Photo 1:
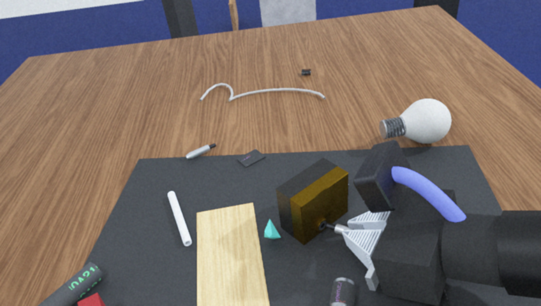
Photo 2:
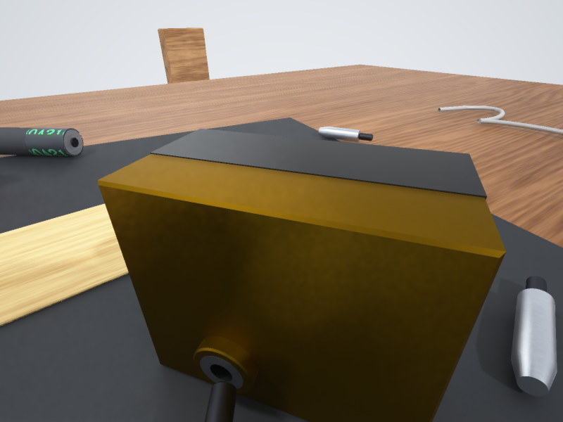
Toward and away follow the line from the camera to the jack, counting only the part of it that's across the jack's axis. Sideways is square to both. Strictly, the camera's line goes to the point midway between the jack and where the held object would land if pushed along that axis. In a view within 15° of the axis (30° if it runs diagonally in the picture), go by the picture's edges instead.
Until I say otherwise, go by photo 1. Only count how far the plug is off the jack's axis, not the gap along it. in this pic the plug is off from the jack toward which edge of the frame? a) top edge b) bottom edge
a
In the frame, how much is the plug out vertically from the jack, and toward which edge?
2.9 mm, toward the top edge
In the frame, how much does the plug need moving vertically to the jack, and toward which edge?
2.9 mm, toward the bottom edge
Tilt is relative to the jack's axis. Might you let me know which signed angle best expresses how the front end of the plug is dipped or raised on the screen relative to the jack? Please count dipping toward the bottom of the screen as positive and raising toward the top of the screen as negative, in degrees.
+17.1°
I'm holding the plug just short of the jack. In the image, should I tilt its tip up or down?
Up
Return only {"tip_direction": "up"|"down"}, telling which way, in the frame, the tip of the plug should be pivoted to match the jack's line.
{"tip_direction": "up"}
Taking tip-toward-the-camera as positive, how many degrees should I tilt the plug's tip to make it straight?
-9.9 degrees
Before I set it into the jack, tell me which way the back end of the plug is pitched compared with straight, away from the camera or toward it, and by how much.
Away from the camera by 9.9°
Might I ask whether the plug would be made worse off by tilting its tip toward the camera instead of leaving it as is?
Yes
